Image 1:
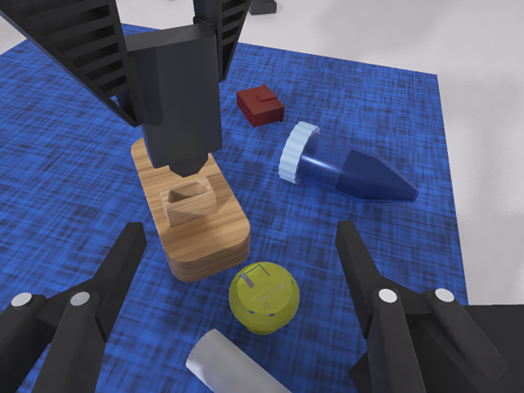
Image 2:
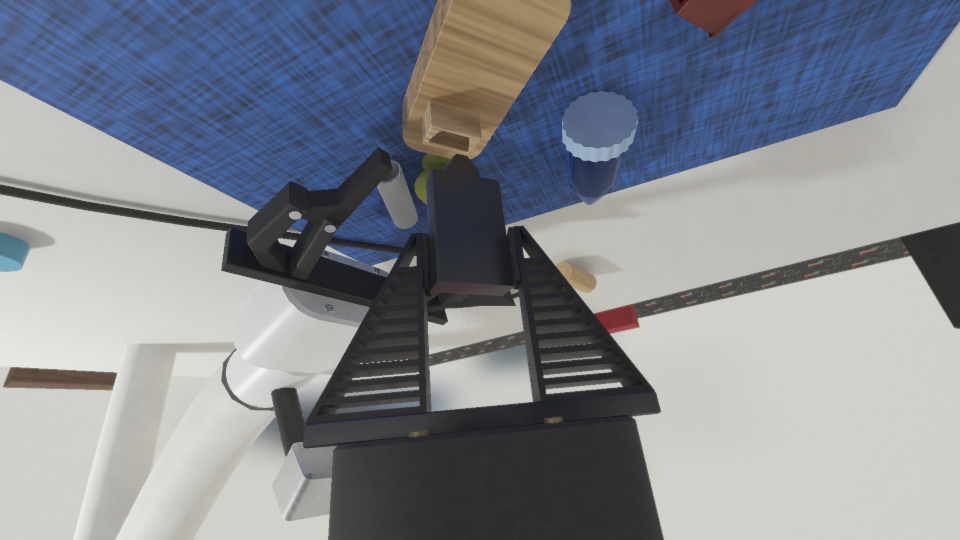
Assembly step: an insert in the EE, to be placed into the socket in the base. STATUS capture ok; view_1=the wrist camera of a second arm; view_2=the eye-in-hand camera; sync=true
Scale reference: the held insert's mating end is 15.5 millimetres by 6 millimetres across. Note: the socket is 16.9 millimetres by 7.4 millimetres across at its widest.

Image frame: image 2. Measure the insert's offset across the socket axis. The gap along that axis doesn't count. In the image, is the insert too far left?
No
